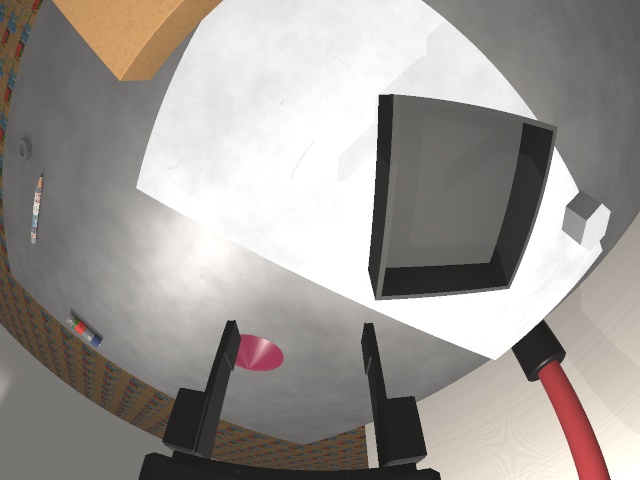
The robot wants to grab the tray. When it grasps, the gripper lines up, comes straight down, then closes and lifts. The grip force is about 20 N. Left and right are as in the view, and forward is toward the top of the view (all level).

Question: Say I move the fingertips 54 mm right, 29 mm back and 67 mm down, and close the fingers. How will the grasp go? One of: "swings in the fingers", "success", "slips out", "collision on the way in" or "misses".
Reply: collision on the way in

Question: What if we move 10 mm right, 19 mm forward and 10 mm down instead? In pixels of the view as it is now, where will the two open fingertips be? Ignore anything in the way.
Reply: (254, 291) and (384, 292)

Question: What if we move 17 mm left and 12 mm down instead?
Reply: (215, 312) and (329, 316)

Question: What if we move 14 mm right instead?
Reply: (263, 331) and (387, 331)
